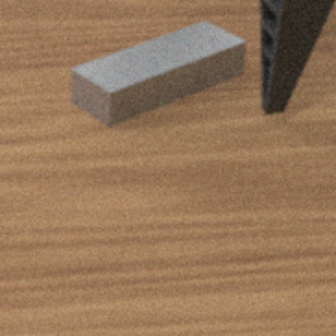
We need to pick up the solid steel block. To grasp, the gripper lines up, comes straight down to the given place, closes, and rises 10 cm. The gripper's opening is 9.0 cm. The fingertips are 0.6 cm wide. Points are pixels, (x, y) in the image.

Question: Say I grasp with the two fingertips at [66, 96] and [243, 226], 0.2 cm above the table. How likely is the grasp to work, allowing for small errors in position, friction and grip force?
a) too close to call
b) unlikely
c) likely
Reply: b
